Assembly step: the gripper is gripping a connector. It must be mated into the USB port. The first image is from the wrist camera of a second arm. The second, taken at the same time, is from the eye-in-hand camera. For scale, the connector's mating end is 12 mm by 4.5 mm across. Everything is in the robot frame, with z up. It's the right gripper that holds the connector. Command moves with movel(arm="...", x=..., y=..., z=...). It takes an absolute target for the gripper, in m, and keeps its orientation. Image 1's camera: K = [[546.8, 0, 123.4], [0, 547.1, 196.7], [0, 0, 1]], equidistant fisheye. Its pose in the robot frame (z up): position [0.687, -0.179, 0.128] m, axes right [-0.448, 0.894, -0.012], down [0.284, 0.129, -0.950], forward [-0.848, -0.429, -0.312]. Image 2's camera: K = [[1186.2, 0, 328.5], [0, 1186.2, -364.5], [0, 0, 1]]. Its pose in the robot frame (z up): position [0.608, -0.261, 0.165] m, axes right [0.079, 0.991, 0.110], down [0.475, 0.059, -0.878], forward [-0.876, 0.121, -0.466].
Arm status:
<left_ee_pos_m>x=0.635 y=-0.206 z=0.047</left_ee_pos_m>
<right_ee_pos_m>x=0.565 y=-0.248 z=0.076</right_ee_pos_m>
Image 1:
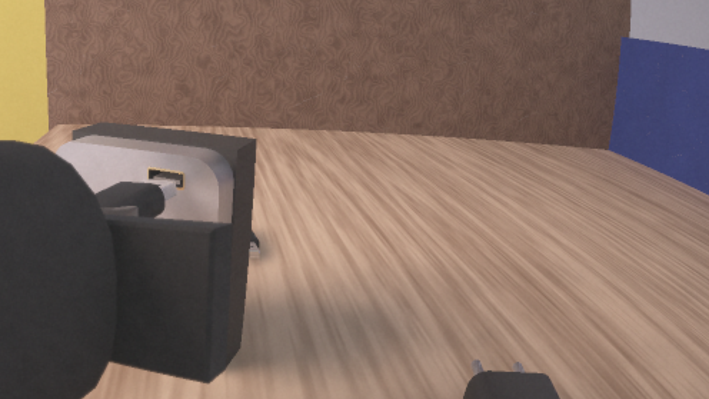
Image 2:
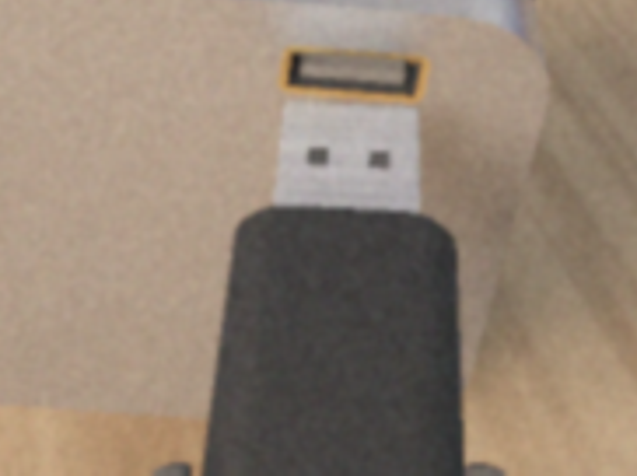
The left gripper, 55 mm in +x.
movel(arm="left", x=0.690, y=-0.206, z=0.047)
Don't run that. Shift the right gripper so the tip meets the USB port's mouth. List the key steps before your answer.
Now at x=0.565 y=-0.248 z=0.076
Move by x=-0.004 y=0.000 z=0.002
x: 0.565 - 0.004 = 0.561
y: -0.248 + 0.000 = -0.248
z: 0.076 + 0.002 = 0.078
Answer: movel(arm="right", x=0.561, y=-0.248, z=0.078)
